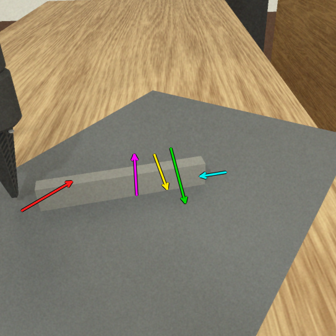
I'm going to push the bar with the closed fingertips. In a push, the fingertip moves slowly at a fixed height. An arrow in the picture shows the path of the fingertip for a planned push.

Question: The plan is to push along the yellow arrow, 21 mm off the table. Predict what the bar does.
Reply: It slides, and turns clockwise by about 25° (seen from above).
